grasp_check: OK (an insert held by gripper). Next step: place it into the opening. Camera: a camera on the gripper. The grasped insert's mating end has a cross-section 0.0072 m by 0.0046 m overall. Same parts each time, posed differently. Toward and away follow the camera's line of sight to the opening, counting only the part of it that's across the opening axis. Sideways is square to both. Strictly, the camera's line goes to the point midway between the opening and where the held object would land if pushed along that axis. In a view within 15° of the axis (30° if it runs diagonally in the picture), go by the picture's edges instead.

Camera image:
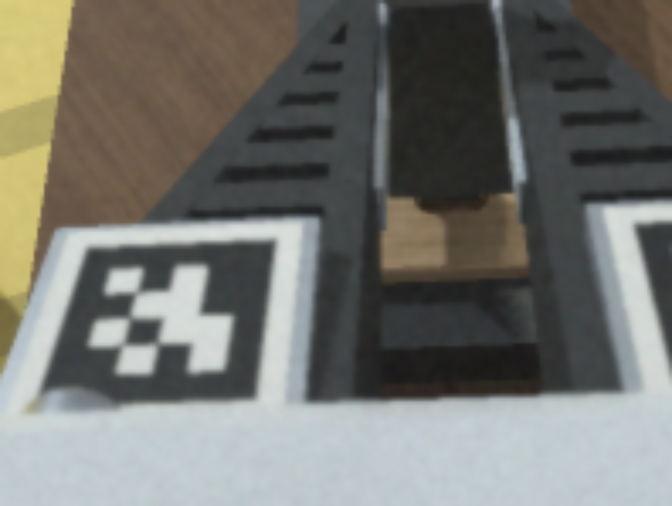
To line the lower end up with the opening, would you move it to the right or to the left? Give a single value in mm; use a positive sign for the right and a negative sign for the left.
0
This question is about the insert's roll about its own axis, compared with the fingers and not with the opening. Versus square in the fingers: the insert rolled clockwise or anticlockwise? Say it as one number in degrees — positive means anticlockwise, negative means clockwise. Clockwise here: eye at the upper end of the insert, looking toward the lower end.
0
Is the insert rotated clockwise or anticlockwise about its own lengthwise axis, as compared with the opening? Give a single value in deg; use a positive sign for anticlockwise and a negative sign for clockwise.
0
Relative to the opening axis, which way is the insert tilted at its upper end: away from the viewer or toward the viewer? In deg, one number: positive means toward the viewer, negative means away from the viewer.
0
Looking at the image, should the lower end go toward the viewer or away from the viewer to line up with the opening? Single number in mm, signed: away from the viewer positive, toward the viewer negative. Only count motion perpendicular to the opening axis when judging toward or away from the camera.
0
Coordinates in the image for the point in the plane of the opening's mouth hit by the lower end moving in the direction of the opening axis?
[450, 189]

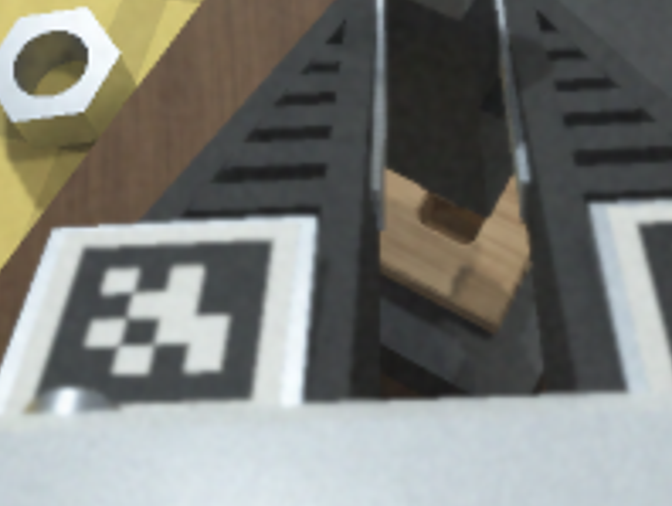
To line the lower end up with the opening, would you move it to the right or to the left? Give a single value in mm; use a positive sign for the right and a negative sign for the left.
0
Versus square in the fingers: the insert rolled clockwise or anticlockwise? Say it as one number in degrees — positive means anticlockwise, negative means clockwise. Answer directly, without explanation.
-31
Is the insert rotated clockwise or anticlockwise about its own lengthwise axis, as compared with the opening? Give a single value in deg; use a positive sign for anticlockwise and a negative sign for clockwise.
0
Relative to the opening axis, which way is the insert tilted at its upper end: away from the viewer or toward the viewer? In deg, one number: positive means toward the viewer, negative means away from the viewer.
0
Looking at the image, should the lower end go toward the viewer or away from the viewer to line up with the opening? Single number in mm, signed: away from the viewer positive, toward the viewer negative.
0
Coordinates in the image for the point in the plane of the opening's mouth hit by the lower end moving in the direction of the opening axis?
[451, 214]

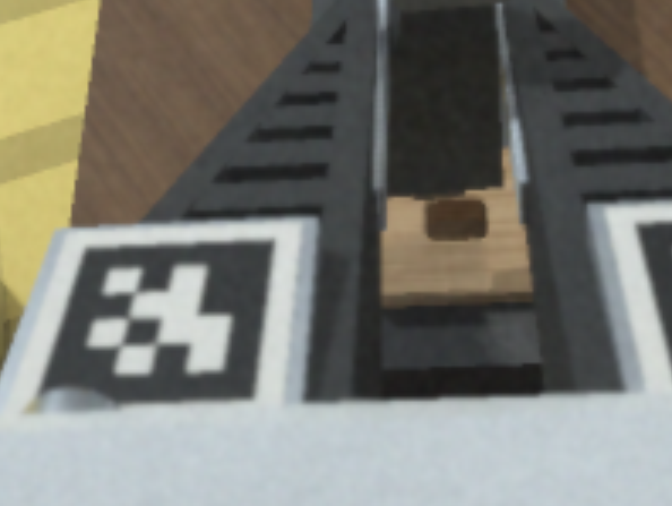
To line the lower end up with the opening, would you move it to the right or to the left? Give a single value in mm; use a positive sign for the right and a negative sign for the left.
+2
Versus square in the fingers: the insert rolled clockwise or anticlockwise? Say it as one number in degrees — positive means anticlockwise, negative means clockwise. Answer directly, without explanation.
+4
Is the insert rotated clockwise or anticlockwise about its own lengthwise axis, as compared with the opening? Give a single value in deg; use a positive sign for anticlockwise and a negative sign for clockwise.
+4
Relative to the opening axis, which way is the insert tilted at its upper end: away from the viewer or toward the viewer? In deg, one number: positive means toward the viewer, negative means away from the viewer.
+1
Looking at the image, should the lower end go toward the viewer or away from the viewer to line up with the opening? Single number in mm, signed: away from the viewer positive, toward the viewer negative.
0
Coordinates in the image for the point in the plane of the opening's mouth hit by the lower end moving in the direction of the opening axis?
[439, 219]

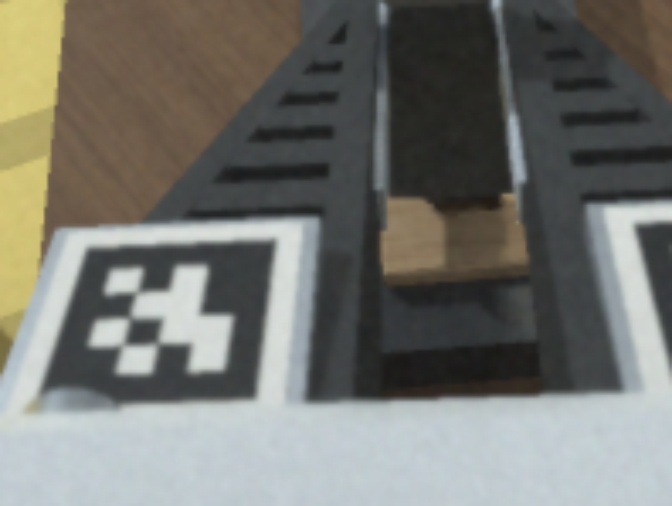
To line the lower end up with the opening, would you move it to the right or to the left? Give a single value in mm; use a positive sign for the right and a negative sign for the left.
+2
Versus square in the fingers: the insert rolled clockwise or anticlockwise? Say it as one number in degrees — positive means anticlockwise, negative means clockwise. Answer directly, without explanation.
0
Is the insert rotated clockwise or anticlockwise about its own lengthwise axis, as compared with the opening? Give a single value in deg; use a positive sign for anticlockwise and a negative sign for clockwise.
-3
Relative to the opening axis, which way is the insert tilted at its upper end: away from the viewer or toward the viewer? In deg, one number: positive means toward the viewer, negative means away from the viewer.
+1
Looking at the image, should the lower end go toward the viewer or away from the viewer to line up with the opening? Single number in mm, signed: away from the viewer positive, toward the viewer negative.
0
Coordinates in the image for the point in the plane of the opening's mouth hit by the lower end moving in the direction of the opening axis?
[450, 190]

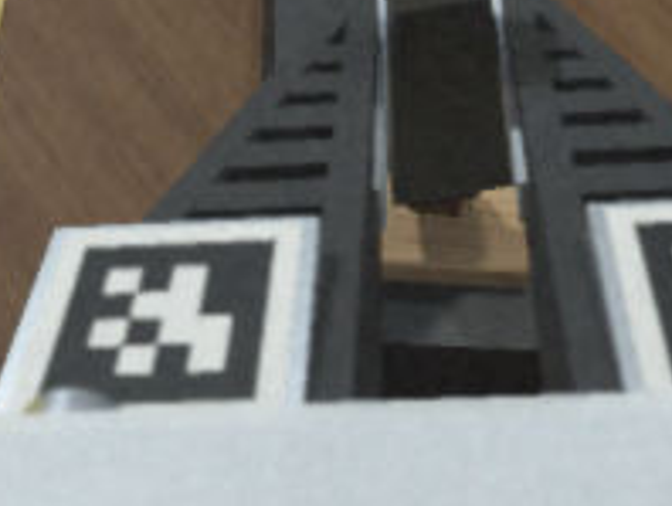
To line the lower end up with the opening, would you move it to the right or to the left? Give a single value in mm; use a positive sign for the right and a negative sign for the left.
-1
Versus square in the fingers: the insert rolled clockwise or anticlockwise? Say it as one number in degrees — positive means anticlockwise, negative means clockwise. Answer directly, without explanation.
+7
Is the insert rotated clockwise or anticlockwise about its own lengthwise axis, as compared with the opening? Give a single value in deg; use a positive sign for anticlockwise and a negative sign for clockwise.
+6
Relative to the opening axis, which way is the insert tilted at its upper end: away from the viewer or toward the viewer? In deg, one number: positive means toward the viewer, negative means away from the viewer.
+14
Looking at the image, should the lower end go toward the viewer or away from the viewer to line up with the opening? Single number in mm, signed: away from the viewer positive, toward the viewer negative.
-1
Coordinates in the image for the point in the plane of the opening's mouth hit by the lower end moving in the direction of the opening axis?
[448, 194]

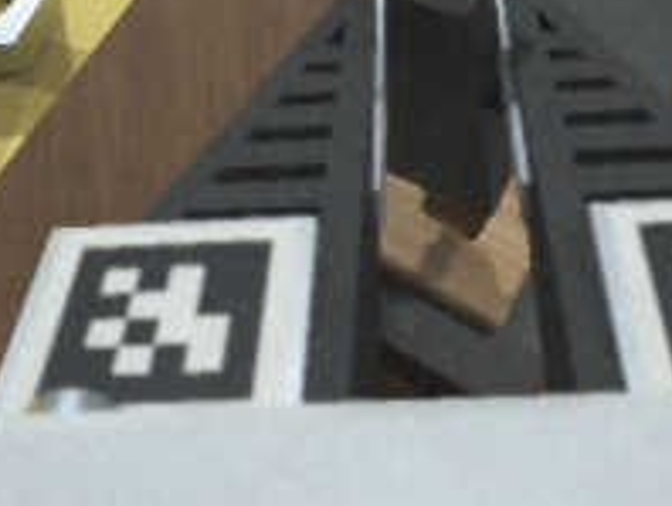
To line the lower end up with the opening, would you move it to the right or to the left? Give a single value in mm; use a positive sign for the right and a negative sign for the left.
+2
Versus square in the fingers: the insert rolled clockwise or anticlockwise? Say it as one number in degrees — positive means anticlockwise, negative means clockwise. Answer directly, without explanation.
-28
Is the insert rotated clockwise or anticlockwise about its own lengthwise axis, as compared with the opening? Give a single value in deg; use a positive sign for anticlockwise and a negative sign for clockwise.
+3
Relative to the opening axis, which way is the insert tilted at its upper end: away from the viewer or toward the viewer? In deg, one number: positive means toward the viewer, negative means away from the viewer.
-1
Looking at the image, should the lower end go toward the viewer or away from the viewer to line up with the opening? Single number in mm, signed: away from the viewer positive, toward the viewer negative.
0
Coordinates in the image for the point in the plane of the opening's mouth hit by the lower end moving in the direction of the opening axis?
[444, 202]

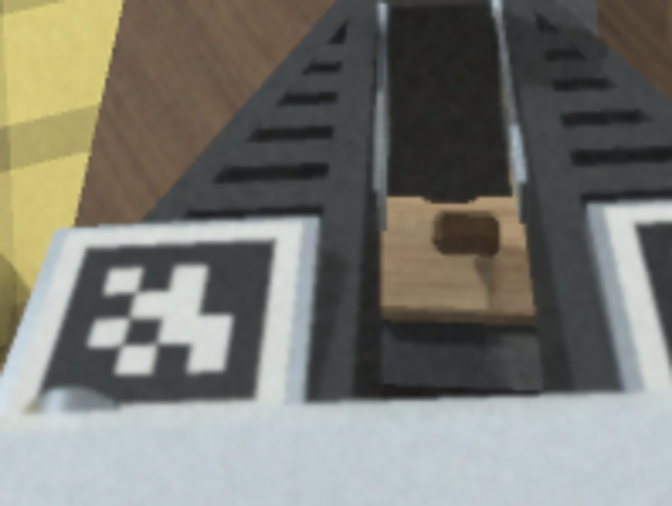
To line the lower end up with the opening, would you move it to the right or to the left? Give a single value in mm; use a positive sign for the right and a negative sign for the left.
+2
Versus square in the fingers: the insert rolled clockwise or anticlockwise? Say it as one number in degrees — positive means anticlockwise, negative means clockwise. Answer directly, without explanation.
-3
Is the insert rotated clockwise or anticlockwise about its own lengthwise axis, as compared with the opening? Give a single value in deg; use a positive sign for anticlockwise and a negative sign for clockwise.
+2
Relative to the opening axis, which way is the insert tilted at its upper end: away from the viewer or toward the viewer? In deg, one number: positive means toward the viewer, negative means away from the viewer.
+1
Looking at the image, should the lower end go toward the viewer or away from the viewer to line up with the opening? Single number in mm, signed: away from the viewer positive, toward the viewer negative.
-3
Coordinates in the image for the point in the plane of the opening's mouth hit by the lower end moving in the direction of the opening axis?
[451, 213]

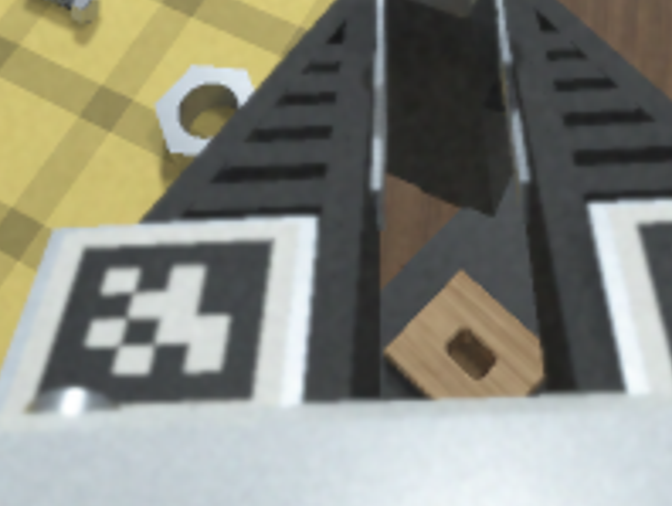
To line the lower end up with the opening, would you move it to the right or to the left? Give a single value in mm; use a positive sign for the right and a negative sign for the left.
+2
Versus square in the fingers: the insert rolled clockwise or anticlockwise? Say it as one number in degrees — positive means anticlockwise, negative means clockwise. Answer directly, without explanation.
-27
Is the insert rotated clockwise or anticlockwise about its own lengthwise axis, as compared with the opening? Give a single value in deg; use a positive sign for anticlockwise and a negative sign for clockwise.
+19
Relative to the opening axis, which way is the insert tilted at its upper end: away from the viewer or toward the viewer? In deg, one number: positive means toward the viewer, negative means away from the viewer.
0
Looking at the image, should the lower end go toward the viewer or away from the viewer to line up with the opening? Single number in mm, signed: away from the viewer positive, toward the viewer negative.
-2
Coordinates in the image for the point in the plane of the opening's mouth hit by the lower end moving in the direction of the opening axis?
[459, 344]
